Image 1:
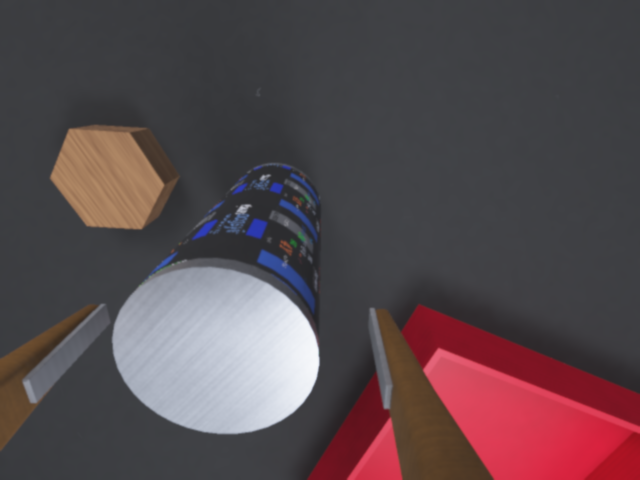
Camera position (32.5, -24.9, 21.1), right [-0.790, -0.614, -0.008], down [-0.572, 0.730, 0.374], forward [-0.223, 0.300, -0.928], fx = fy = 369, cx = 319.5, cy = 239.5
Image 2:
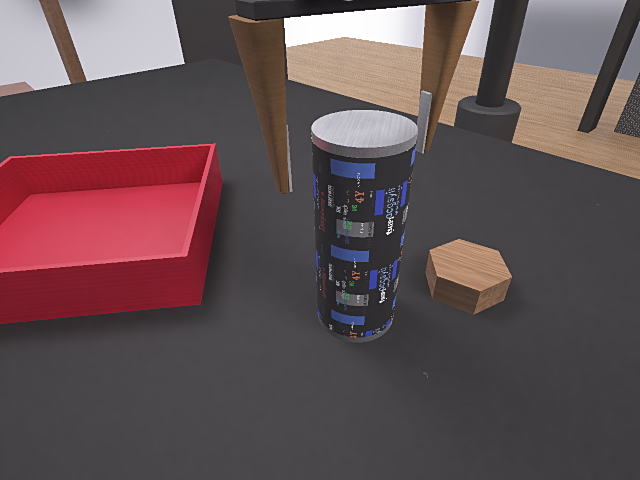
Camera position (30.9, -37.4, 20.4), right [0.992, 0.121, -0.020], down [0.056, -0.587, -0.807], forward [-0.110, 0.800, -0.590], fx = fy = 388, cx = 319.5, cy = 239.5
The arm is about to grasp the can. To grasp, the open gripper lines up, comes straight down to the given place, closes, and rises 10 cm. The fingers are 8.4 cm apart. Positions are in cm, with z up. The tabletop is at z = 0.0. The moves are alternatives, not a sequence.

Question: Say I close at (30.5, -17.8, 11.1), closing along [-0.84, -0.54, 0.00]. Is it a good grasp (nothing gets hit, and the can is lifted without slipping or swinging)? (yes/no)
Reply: yes

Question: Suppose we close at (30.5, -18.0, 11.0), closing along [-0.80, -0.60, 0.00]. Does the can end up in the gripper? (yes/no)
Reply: yes

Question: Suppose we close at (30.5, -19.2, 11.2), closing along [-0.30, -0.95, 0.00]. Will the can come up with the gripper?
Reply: Yes

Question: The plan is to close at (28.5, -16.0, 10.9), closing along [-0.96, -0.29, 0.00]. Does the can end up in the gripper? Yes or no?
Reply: No

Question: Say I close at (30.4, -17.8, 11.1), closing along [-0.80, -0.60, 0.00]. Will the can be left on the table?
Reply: No
